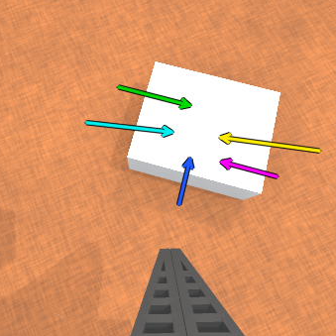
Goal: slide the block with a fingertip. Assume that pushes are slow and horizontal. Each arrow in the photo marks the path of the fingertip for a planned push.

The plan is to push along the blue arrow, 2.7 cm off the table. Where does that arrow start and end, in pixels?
From (179, 204) to (190, 159)

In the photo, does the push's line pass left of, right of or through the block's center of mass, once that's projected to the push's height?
Through it

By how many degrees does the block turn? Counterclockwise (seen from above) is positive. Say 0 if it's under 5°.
0
